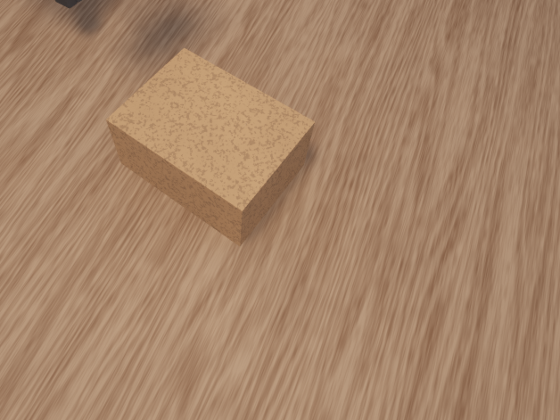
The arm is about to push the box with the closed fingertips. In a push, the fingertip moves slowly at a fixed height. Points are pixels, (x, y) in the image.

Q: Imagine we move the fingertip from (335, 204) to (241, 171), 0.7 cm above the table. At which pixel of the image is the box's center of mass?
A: (211, 144)

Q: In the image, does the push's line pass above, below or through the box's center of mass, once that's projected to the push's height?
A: Through it

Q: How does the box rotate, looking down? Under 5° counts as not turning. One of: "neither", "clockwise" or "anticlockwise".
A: neither
